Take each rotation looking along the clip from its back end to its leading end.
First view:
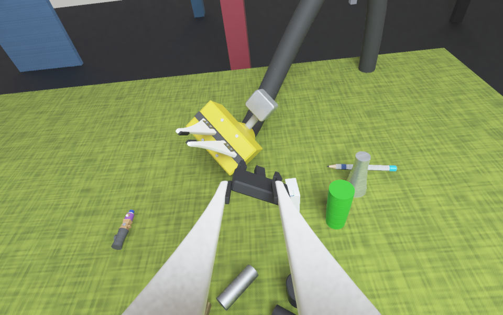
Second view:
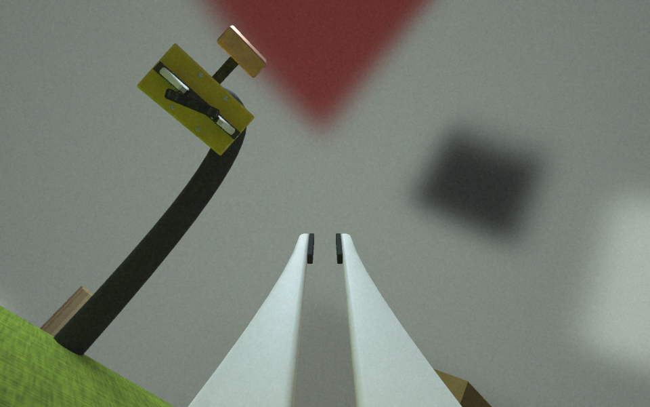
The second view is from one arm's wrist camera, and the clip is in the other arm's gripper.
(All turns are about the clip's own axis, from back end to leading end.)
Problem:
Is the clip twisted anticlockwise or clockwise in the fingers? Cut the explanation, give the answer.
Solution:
Clockwise
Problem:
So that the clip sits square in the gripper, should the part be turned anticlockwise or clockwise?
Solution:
Anticlockwise
